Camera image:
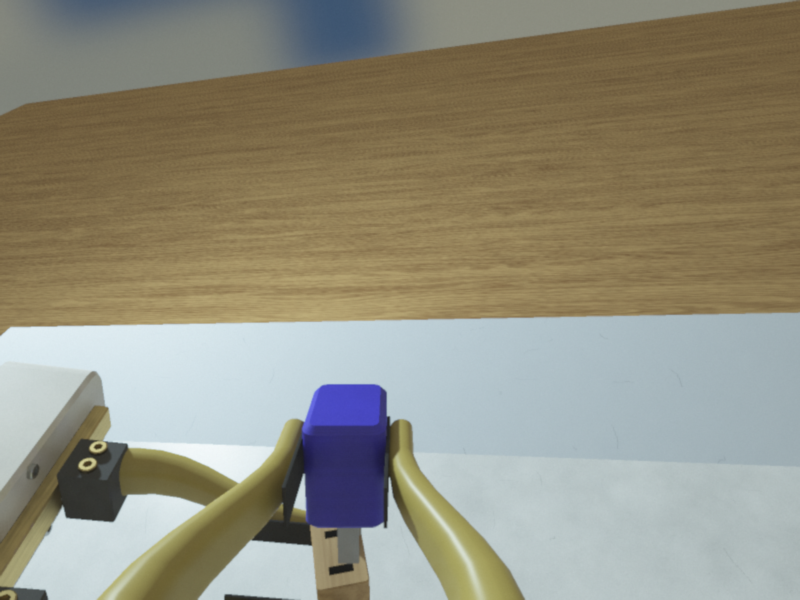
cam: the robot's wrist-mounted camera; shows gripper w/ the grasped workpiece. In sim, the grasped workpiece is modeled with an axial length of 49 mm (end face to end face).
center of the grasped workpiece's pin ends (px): (350, 548)
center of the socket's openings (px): (338, 550)
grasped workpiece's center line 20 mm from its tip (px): (349, 492)
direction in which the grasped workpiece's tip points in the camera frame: [-0.01, 0.97, 0.26]
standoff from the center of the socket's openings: 2 mm
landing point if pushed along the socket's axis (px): (350, 552)
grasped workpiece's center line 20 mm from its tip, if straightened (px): (348, 506)
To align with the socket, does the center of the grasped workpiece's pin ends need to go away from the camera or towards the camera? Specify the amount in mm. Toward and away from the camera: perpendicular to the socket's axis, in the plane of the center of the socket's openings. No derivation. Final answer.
1 mm away
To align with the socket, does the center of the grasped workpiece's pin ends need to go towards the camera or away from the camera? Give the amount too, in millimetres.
1 mm away
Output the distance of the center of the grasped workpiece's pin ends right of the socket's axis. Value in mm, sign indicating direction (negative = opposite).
4
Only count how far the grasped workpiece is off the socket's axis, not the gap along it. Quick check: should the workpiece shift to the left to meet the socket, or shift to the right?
It should shift to the left.
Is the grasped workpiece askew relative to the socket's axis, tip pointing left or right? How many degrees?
2 deg left
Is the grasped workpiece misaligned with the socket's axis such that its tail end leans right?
yes
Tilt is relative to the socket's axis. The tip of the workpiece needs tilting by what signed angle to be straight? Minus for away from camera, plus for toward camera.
-17°
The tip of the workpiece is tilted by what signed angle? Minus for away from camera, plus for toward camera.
+17°
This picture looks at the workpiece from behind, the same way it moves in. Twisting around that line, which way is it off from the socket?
Clockwise.
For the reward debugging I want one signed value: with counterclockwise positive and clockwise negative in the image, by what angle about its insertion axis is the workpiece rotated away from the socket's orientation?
-12°
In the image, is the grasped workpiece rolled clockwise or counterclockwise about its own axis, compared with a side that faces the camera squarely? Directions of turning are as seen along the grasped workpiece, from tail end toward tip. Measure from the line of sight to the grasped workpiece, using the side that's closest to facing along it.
clockwise
